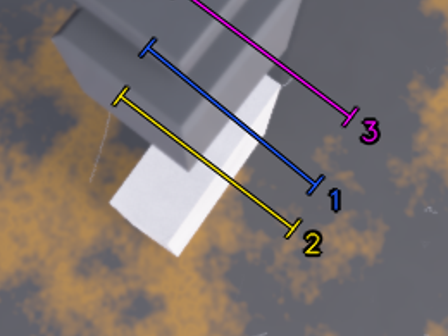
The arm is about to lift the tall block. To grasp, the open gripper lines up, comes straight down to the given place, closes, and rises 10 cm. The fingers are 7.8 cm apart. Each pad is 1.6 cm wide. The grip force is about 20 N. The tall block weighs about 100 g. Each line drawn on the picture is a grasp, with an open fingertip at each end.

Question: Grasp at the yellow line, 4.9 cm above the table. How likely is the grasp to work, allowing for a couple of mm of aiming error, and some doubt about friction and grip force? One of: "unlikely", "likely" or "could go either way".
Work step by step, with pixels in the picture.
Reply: Open fingertips: (120, 96) and (293, 228)
Way in: clear.
The fingers overlap it by 3.2 cm from their tips.
Width at the pads: 2.2 cm
Once gripped, the pads press on it head-on.
Weight: about 100 g
Center of mass: (198, 163), 0.1 cm horizontally from the middle of where it's gripped
The pads can hold that.
Answer: likely
